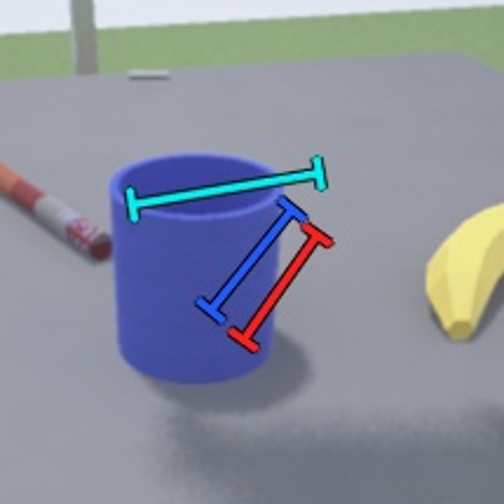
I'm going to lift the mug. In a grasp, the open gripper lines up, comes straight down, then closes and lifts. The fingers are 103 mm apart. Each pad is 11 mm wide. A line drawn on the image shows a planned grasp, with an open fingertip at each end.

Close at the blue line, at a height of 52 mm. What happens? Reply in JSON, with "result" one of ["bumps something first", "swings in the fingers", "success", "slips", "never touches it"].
{"result": "slips"}
